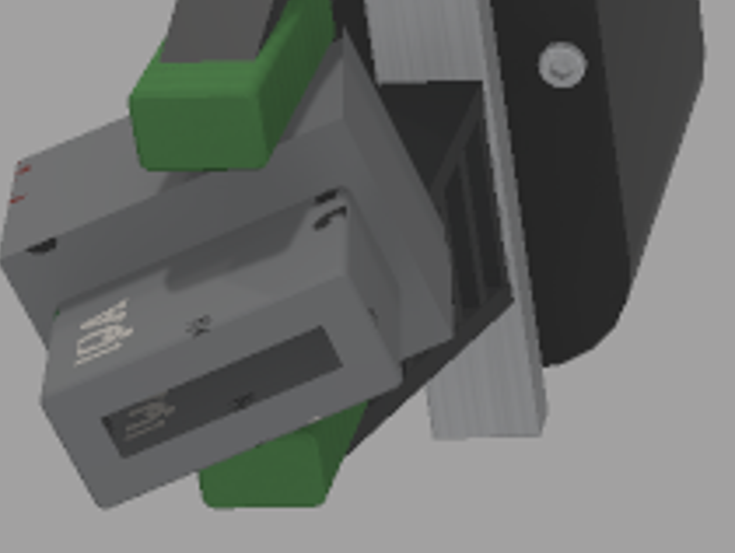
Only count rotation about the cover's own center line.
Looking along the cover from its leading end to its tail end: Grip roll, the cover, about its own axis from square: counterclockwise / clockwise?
Counterclockwise
